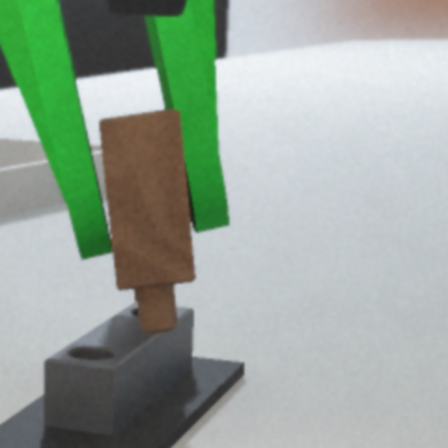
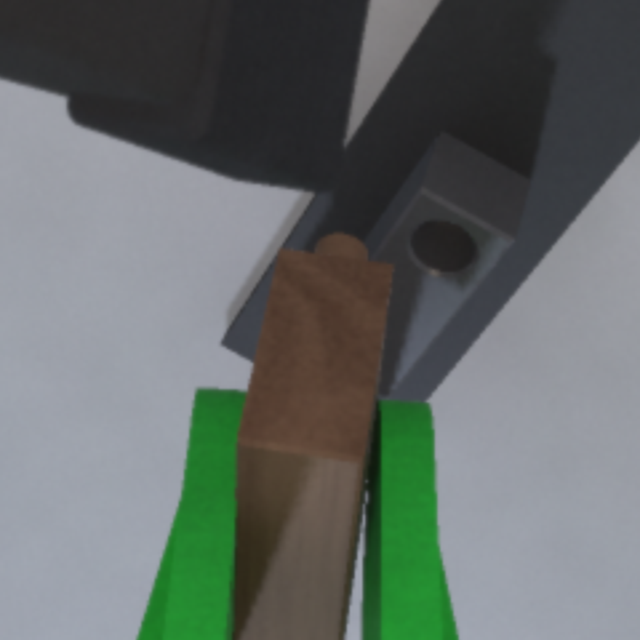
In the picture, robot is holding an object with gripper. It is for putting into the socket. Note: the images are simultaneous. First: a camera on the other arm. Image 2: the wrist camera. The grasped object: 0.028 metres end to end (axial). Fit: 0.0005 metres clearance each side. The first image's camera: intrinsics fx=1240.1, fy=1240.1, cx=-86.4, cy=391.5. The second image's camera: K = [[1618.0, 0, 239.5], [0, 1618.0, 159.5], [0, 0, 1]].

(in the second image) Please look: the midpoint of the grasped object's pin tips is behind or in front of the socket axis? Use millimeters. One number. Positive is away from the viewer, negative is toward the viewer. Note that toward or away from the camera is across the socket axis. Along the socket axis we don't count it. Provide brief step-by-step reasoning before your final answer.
The second image: leading end at (334, 336), socket at (383, 327)
The first image: leading end at (155, 316), socket at (124, 331)
Let g be the gap along the axis, d the offset away from the second image's camera, and s the offset to the right in the second image
s ≈ -4.2 mm
In the second image it looks 2.4 mm out along the axis: 0.69 g + 0.73 d + 0.01 s = 2.4
In the first image it looks 2.2 mm out along the axis: 0.97 g + 0.26 d + 0.04 s = 2.2
Solving: g = 2.1 mm, d = 1.4 mm
Answer: +1.4

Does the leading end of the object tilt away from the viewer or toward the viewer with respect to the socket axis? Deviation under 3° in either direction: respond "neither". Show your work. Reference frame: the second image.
If it were straight, the object would be seen about 44° from end-on
It's seen about 49° from end-on
Its tail end leans 49 - 44 = 5° away from the viewer, so its leading end points toward the viewer
Answer: toward

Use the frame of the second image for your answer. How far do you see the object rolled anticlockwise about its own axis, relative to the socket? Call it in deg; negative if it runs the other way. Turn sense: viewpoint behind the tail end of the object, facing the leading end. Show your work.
Across its leading end, its midline runs from (310, 332) to (359, 339)
Matched to the socket, that would run from (312, 326) to (356, 345)
So it's rolled about 22° anticlockwise
Answer: +22

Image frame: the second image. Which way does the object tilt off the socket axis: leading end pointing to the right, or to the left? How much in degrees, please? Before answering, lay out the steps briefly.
Leading end at (334, 336)
20 mm back along its center line: (304, 503)
If it were straight, that would be at (278, 484)
The difference has a component of 30.9 px to the right
At about 11.37 px/mm, that's 30.9 / 11.37 = 2.7 mm
Its tail end leans asin(2.7 / 20) = 8° that way, so its leading end points to the left
Answer: left, 8°
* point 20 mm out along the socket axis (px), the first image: (127, 191)
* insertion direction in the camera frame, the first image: [0.03, 0.95, 0.30]
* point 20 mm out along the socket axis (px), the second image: (332, 475)
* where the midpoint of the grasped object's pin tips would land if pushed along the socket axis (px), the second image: (339, 322)
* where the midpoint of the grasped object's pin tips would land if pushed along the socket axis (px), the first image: (155, 330)

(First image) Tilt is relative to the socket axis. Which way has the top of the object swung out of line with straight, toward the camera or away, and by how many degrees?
Away from the camera, 5°

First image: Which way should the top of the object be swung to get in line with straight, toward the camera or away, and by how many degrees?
Toward the camera, 5°
